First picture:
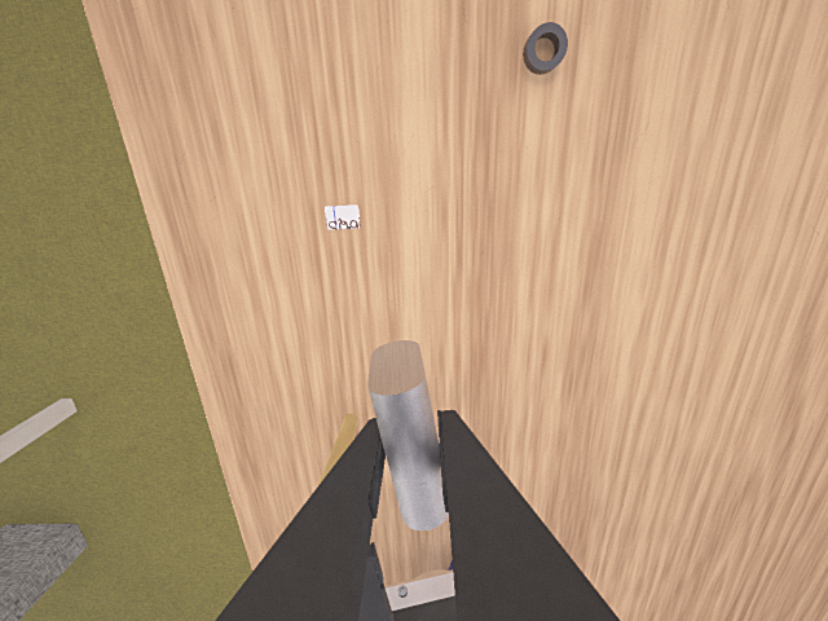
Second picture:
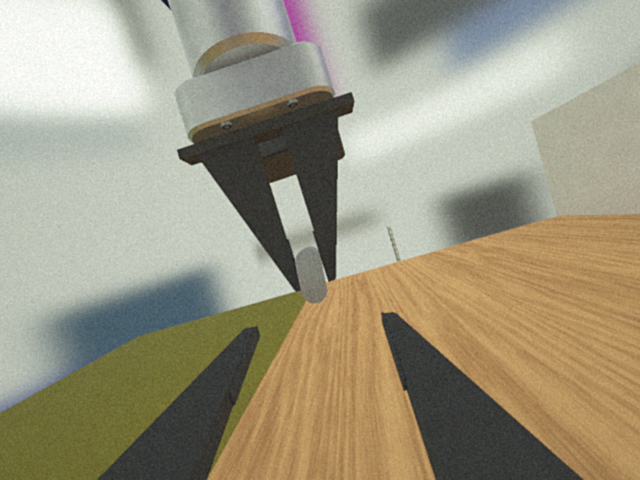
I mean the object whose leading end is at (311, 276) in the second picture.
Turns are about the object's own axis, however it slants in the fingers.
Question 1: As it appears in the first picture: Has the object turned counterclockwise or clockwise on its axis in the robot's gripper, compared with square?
counterclockwise
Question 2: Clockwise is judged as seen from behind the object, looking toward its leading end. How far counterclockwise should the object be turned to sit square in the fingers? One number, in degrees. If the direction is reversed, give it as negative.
-5
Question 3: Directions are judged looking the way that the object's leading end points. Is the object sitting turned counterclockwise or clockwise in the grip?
counterclockwise
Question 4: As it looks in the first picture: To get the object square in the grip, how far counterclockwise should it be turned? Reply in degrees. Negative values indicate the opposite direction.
-5
